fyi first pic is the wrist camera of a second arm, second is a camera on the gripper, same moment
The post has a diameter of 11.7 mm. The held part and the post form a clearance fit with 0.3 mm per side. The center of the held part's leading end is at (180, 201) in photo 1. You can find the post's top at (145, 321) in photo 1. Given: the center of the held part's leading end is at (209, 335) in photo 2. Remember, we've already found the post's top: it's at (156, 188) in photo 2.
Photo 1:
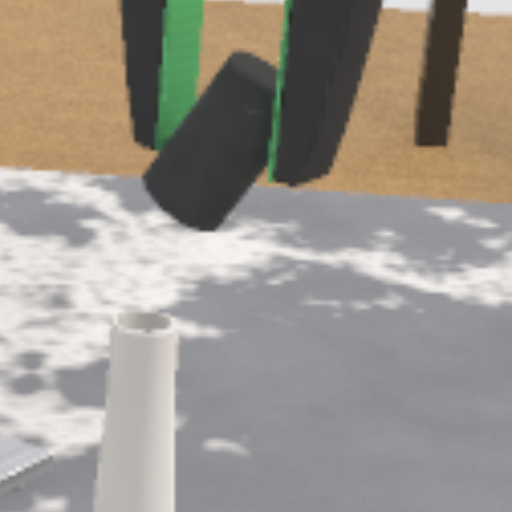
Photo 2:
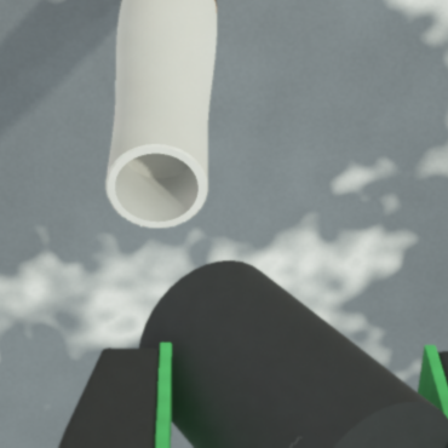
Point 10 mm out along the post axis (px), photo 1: (148, 267)
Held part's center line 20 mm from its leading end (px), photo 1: (252, 106)
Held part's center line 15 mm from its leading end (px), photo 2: (303, 424)
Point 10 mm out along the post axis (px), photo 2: (152, 244)
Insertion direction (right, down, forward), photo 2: [0.01, -0.44, 0.90]
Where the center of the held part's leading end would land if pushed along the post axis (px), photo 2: (207, 188)
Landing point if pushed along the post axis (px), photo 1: (171, 331)
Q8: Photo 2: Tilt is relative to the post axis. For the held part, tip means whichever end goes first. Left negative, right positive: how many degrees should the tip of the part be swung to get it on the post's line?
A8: 29°
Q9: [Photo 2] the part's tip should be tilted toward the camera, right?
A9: yes
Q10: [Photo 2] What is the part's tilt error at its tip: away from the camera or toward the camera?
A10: The tip is off by 13° away from the camera.
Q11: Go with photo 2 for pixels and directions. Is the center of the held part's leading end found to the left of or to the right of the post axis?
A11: Right
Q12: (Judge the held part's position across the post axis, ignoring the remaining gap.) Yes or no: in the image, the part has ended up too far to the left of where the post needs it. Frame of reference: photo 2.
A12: No
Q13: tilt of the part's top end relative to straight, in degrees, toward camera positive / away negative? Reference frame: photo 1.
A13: +10°
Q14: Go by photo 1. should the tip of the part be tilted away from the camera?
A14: no
